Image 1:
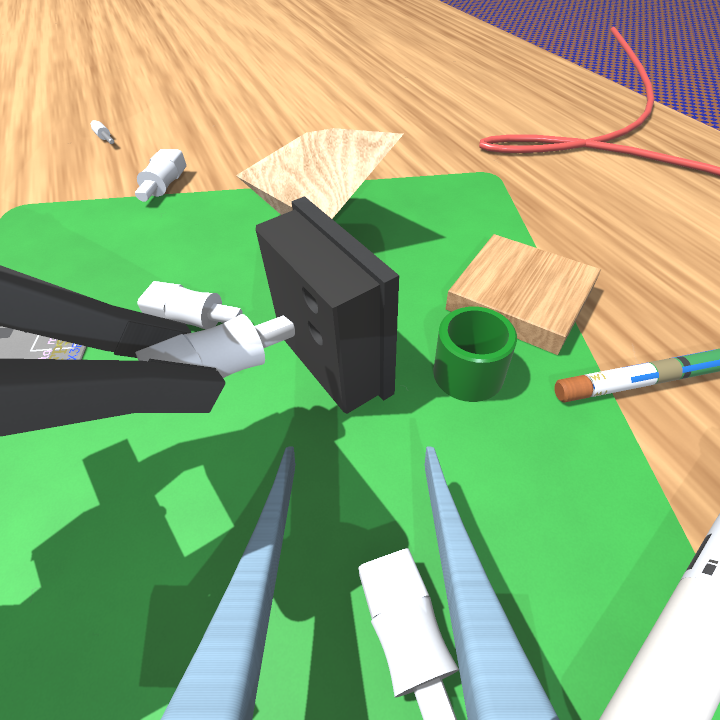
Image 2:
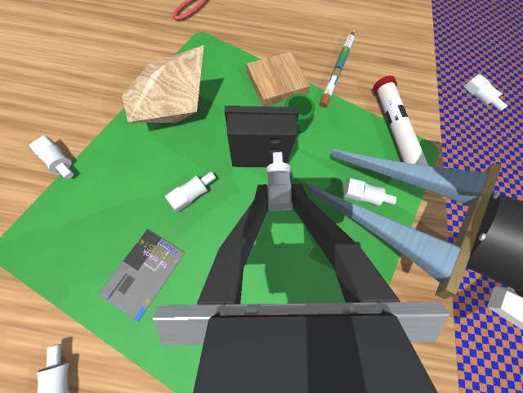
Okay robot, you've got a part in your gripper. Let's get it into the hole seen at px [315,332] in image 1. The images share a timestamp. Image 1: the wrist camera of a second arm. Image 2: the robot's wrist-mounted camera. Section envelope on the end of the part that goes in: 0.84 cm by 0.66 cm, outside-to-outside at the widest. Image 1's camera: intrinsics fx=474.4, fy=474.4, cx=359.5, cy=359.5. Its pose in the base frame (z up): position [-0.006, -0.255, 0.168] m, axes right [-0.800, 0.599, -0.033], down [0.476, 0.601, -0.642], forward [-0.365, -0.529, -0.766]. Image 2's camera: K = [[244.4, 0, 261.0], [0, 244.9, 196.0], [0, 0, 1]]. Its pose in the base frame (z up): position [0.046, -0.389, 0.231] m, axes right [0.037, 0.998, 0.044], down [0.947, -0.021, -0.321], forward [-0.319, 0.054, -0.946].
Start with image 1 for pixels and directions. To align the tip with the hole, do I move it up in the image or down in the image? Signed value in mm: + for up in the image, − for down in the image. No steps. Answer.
-7
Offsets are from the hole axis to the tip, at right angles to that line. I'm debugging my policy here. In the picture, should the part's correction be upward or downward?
Downward
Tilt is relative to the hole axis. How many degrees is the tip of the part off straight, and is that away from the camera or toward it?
5°, away from the camera
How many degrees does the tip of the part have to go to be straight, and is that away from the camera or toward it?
5°, toward the camera
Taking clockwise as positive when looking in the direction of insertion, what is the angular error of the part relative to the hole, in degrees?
-13°
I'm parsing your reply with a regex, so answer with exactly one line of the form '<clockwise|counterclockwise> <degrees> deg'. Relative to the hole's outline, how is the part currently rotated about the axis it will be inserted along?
counterclockwise 13 deg
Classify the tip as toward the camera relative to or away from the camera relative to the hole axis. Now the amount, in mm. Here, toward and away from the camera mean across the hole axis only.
Toward, 10 mm
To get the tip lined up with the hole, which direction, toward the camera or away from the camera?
Away
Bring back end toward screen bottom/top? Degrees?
Toward screen bottom, 5°
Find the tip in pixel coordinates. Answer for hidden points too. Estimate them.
[289, 325]
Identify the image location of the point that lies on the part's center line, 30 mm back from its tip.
[206, 356]
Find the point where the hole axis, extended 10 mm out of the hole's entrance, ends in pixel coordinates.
[292, 344]
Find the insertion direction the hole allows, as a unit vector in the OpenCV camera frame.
[0.82, -0.46, 0.35]
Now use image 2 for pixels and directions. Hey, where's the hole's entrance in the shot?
[273, 150]
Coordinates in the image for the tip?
[277, 153]
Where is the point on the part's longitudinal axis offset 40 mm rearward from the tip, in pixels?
[279, 197]
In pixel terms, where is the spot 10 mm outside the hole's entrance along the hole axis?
[273, 160]
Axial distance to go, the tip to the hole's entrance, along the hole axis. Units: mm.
10 mm
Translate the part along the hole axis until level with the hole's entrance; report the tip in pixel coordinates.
[277, 143]
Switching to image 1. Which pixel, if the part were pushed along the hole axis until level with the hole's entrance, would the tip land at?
[314, 312]
